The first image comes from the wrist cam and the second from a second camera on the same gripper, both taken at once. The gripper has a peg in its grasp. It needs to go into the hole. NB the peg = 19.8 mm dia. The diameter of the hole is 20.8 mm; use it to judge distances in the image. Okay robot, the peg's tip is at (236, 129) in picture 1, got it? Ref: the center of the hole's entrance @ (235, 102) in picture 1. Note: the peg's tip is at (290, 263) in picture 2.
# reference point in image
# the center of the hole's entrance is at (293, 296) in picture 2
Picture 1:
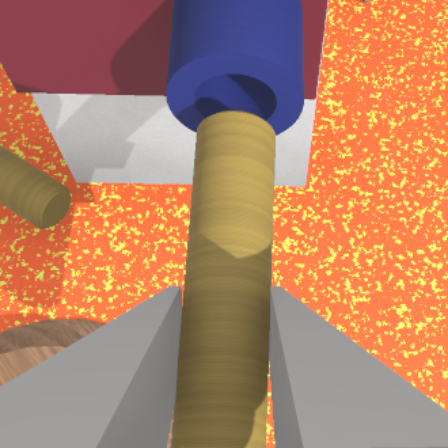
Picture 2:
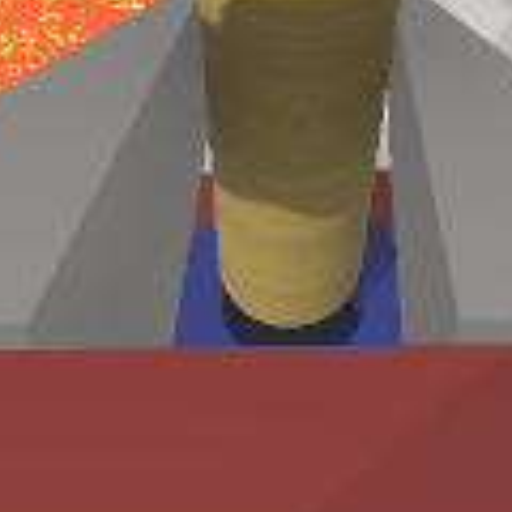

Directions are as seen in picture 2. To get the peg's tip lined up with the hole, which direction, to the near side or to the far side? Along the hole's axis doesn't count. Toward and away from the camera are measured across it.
near side
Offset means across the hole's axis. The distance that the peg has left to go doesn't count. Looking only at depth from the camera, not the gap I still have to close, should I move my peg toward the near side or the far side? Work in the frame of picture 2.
Toward the near side.
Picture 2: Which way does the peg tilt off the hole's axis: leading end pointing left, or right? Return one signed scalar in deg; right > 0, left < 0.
-1
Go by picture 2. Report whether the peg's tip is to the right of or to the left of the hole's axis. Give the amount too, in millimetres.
left, 0.4 mm
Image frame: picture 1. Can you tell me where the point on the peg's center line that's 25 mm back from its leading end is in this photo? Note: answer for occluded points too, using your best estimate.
(231, 218)
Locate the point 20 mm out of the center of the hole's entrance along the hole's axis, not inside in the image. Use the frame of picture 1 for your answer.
(233, 170)
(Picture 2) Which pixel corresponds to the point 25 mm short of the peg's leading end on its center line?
(293, 186)
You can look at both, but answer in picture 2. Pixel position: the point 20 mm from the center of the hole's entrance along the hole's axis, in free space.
(292, 240)
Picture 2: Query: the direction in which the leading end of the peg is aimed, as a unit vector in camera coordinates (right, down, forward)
[-0.10, 0.54, 0.84]
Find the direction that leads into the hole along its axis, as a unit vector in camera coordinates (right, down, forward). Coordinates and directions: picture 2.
[-0.08, 0.54, 0.84]
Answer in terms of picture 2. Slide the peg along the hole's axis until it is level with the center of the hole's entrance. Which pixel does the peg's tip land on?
(290, 281)
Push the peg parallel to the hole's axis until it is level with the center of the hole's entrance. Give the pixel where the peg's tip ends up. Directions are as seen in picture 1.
(237, 108)
